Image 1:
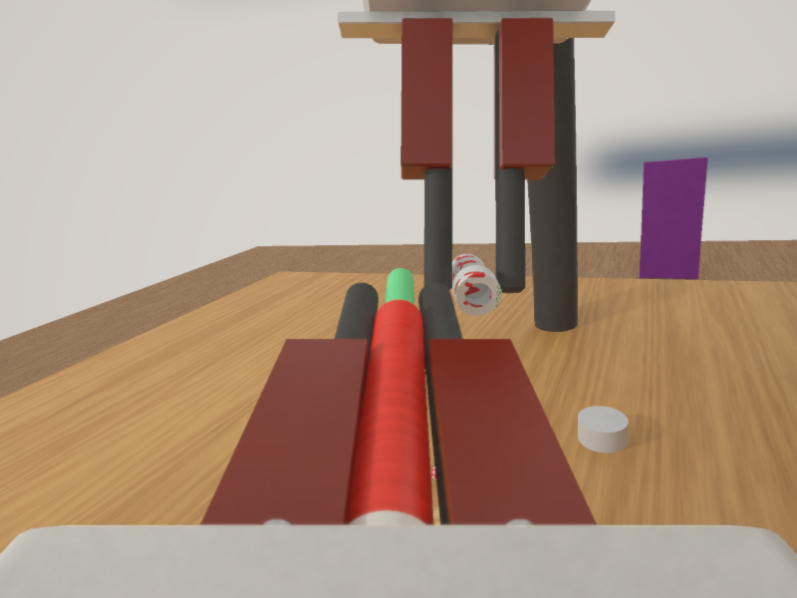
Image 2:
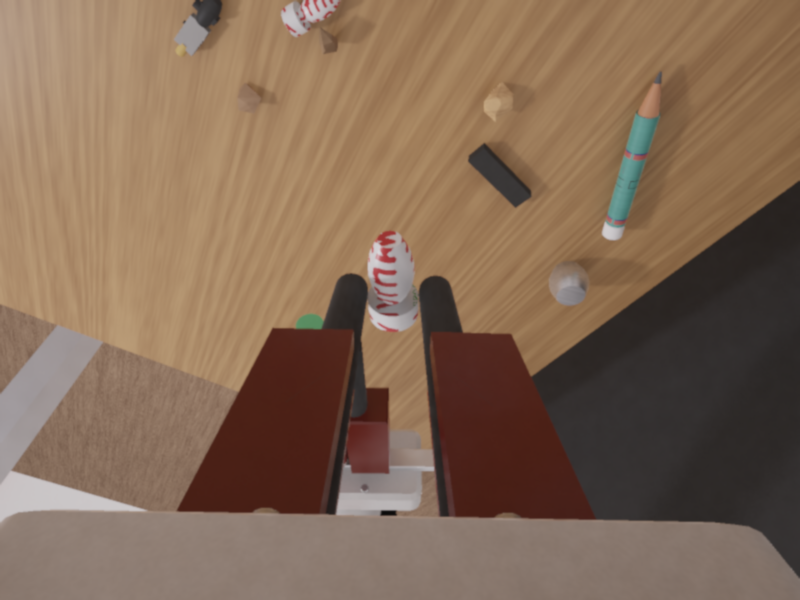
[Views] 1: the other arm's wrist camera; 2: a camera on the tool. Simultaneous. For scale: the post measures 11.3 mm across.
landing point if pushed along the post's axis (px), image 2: (393, 313)
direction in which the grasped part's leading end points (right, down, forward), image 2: [0.03, 0.62, 0.78]
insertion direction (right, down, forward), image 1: [-0.02, 0.38, -0.92]
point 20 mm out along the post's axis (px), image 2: (303, 292)
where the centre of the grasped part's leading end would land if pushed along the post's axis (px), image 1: (478, 296)
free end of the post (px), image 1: (400, 280)
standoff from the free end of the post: 0.7 mm
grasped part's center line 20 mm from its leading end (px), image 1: (470, 278)
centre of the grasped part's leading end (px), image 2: (393, 312)
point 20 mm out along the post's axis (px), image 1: (401, 265)
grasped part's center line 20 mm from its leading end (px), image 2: (391, 280)
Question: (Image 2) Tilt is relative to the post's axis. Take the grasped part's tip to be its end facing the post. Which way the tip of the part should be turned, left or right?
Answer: It should be turned to the left.
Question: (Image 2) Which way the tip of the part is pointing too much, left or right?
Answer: It points too much to the right.
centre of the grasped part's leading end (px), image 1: (478, 295)
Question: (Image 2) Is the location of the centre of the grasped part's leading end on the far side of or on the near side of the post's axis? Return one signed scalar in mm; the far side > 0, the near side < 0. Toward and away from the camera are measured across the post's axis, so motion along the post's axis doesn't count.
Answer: +2.3
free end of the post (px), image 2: (309, 324)
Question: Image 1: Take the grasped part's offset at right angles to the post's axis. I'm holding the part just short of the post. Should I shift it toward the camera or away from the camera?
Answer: I should shift it toward the camera.
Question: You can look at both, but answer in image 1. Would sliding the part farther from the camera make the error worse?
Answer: Yes
